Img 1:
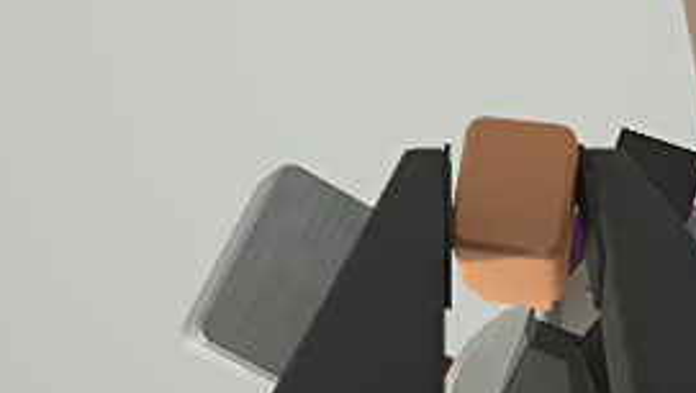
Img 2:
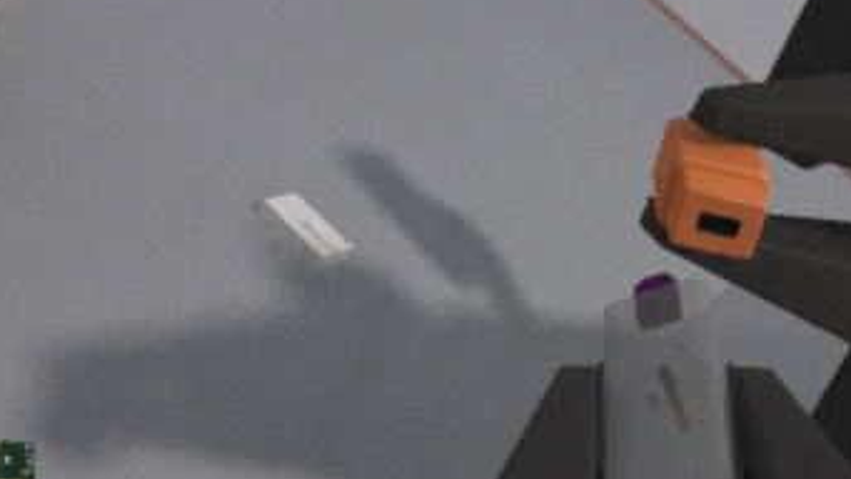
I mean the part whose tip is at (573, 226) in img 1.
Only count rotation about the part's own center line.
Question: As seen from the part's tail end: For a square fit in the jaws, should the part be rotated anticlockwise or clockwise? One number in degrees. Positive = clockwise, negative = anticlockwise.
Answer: 20

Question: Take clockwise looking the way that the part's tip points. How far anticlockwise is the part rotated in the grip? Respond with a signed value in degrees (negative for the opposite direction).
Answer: 20

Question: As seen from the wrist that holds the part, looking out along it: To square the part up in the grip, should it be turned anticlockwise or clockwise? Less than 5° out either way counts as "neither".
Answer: clockwise

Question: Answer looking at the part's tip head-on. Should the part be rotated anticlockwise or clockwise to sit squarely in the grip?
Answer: anticlockwise
